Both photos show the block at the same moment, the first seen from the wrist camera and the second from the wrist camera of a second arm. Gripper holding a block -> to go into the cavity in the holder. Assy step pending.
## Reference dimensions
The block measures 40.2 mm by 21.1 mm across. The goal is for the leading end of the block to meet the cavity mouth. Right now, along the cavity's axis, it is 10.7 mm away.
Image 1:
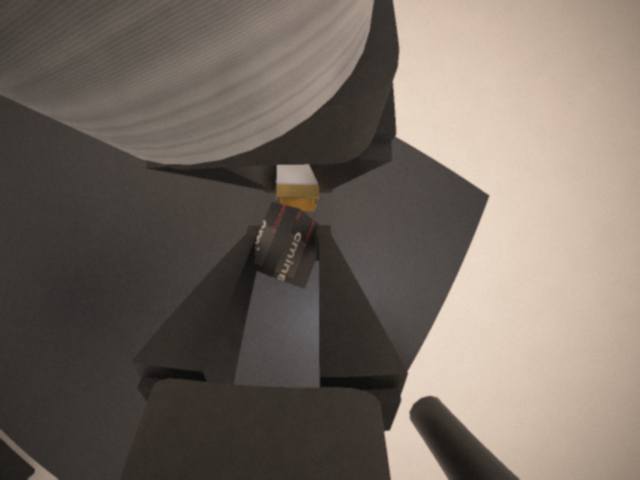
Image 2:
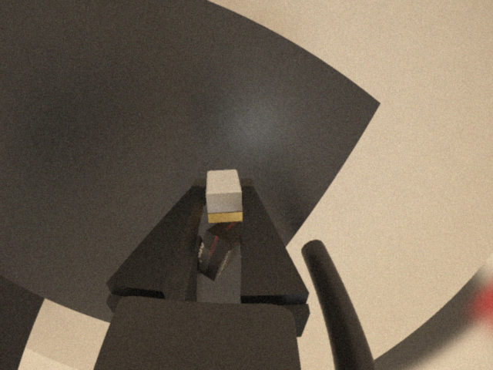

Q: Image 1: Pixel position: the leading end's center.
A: [300, 216]
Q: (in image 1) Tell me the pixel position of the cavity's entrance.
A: [297, 205]
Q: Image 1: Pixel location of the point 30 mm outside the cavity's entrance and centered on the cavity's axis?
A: [296, 248]
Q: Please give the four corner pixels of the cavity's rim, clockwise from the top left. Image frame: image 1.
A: [279, 198], [315, 198], [311, 210], [282, 210]
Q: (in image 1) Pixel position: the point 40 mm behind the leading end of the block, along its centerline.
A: [277, 275]
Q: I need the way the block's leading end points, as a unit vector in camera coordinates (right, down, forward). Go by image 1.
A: [0.36, -0.92, 0.14]
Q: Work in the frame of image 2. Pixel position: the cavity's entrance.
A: [224, 208]
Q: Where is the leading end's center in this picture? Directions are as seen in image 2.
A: [228, 227]
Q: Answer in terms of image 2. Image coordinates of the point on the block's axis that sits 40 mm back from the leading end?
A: [215, 262]
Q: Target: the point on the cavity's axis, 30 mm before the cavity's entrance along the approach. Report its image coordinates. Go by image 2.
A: [226, 236]
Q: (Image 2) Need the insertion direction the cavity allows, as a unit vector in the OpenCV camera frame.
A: [-0.01, -0.91, -0.41]
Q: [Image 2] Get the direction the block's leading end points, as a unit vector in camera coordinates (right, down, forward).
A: [0.34, -0.88, -0.32]
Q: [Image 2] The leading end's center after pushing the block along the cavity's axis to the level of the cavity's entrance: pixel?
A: [228, 217]
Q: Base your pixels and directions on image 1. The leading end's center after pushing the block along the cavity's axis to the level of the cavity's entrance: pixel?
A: [301, 200]
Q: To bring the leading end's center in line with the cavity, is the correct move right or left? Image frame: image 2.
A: Left
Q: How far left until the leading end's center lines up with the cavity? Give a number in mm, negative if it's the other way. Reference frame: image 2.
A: 2.7
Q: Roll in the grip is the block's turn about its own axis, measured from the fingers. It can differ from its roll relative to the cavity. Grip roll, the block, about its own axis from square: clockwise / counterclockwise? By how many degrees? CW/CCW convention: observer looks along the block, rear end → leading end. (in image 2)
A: Counterclockwise, 26 degrees
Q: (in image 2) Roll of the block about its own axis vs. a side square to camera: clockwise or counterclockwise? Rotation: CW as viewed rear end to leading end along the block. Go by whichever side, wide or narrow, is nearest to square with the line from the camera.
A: Counterclockwise
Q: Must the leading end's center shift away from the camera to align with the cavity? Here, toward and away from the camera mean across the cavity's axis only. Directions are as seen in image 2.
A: Yes
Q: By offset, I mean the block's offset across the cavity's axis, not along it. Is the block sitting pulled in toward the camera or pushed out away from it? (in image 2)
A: Pulled in toward the camera, 15.1 mm.
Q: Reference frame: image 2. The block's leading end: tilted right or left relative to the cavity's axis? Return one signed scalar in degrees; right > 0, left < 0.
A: 21
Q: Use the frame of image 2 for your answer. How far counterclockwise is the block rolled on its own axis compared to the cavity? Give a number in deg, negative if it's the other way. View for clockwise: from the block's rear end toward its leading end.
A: 30
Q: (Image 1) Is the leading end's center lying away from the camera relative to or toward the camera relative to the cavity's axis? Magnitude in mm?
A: Toward, 15.1 mm
